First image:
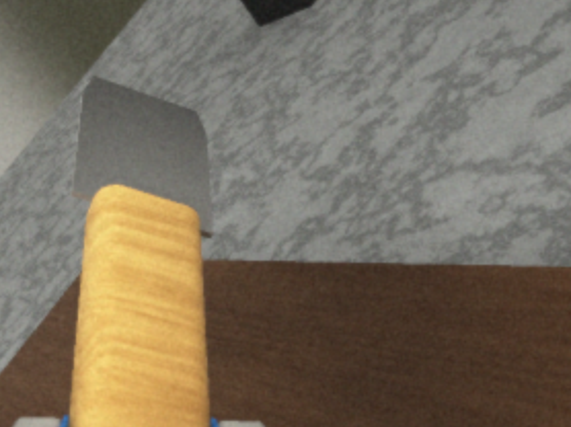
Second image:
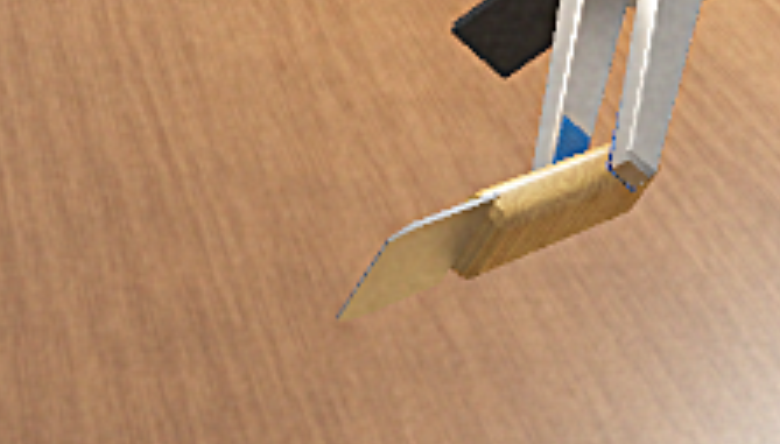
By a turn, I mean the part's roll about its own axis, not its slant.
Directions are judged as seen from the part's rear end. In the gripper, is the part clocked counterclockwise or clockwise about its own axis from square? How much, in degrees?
clockwise, 20 deg
